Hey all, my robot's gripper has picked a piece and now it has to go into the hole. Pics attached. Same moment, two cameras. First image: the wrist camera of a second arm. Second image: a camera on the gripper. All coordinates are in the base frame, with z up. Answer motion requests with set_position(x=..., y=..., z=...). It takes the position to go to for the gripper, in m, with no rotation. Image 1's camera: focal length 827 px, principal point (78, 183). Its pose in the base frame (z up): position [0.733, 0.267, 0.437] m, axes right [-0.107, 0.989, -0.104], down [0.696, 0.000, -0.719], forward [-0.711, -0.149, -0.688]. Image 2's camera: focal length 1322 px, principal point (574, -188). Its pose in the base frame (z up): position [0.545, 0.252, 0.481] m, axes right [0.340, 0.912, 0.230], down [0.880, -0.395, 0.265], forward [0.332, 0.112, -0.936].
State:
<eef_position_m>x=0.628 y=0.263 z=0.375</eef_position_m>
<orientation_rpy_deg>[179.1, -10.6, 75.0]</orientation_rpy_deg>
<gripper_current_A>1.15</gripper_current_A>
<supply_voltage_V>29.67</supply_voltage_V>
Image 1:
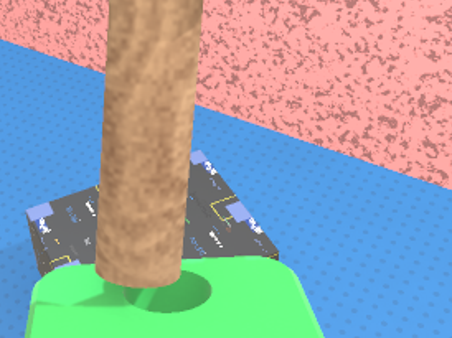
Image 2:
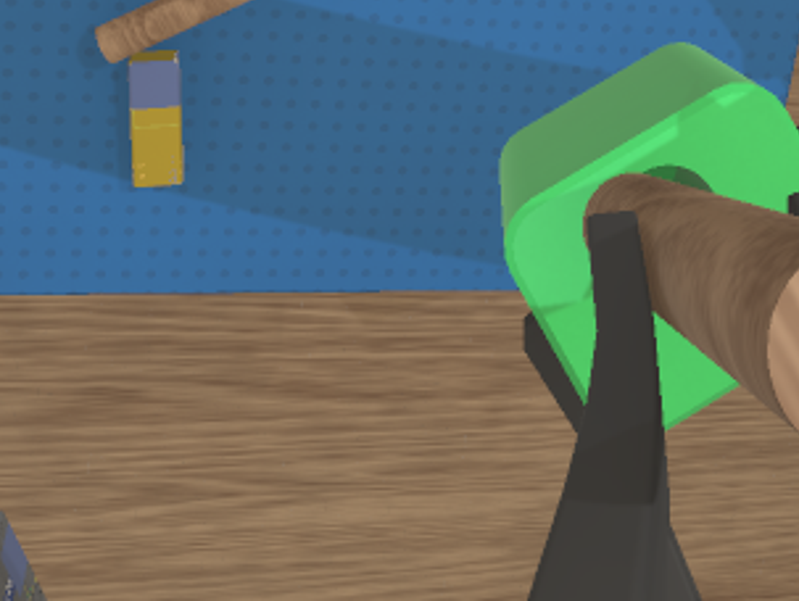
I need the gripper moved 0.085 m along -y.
set_position(x=0.628, y=0.178, z=0.375)
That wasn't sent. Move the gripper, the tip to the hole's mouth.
set_position(x=0.630, y=0.268, z=0.373)
